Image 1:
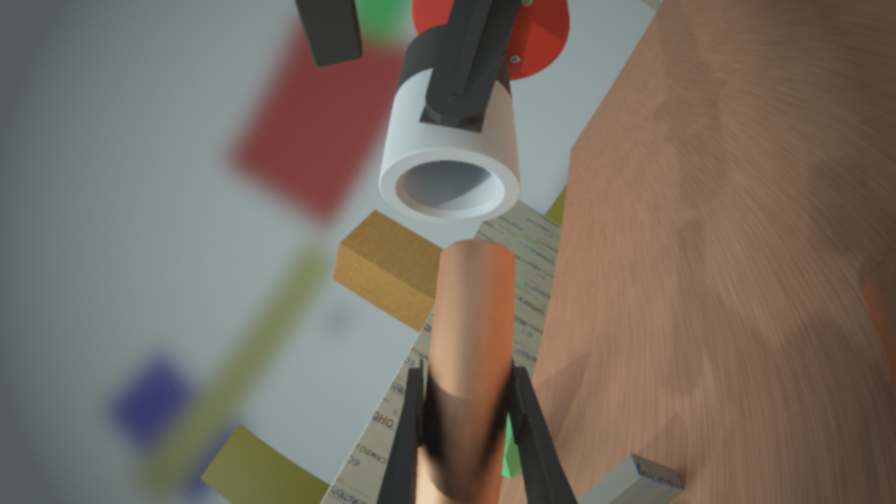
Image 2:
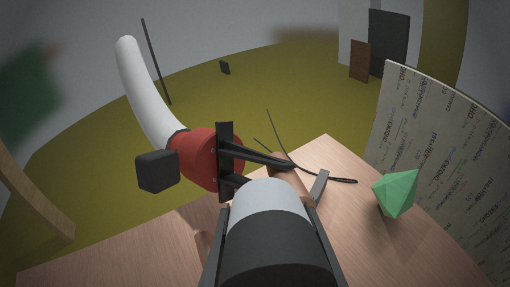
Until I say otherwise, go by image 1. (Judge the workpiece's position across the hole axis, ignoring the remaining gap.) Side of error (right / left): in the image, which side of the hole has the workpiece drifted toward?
Right

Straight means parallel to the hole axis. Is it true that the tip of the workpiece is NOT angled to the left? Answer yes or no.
yes

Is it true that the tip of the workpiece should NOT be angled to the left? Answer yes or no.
no

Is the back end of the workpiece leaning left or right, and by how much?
Left, 2.8°

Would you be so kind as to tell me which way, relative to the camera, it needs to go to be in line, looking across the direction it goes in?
Toward the camera

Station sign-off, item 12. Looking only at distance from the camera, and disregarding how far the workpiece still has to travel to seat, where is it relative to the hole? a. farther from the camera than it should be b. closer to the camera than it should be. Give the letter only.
a

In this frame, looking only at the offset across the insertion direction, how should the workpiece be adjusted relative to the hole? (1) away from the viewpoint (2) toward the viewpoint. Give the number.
2

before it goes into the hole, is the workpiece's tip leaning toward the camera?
no
